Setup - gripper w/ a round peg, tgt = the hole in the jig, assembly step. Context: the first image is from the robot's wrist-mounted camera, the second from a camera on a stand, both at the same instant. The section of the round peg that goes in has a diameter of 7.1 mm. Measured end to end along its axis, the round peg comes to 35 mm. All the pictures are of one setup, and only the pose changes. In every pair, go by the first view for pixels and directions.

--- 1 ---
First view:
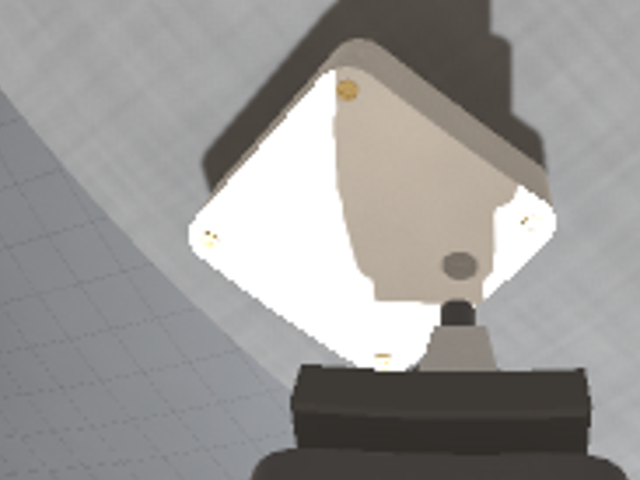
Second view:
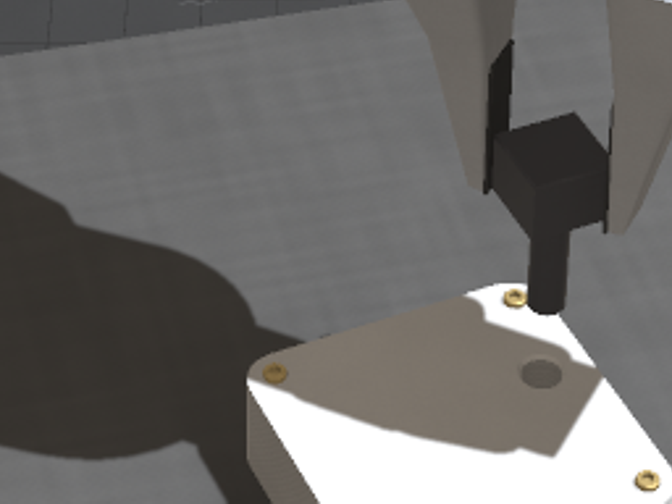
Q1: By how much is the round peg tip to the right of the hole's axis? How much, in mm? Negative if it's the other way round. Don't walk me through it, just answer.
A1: 0

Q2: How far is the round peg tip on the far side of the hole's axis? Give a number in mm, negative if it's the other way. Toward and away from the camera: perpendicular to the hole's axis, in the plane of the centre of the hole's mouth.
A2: 0
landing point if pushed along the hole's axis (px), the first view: x=459, y=269

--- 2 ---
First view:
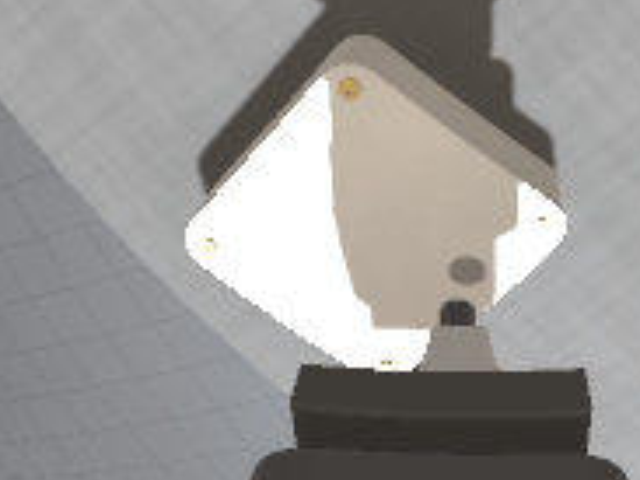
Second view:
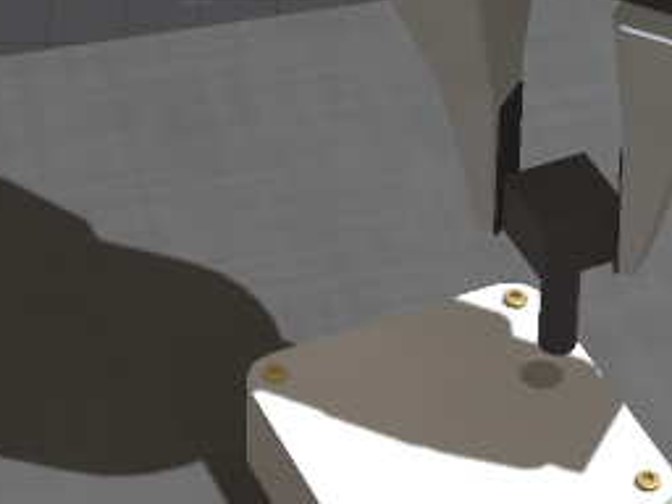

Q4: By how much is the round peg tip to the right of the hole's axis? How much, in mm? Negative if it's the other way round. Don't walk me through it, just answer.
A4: -2

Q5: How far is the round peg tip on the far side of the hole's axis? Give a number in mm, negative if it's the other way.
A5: +3
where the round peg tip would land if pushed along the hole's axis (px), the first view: x=458, y=285
